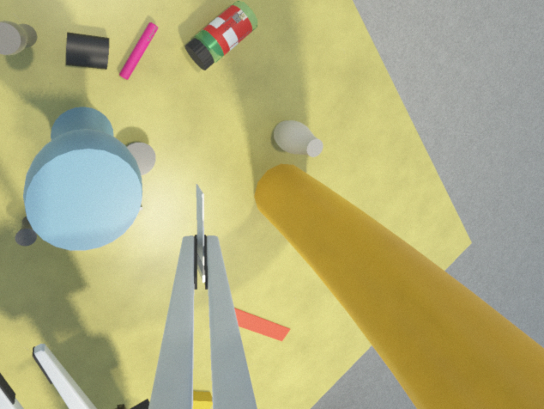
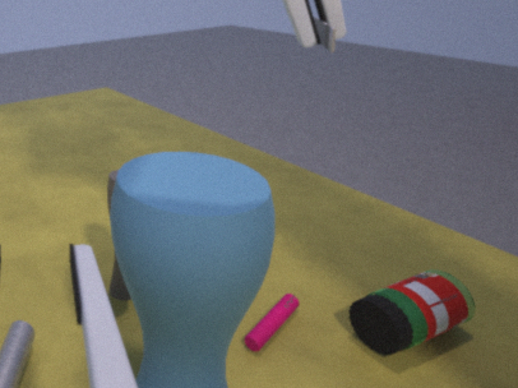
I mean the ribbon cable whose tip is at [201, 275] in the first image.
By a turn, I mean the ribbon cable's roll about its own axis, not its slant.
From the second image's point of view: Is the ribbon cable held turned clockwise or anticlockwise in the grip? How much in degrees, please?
clockwise, 17°
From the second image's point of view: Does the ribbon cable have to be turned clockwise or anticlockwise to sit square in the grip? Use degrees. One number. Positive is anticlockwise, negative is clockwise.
17
